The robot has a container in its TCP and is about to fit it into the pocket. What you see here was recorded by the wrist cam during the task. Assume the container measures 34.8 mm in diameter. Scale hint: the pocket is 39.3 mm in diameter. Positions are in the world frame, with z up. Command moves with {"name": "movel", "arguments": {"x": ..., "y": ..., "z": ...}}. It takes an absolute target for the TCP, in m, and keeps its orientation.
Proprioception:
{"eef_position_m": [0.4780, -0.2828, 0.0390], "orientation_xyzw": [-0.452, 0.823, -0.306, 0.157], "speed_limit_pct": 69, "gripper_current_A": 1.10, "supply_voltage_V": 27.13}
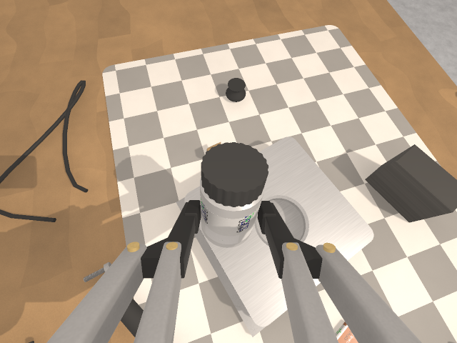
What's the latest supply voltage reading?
27.13 V

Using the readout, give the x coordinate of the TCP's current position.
0.4780 m
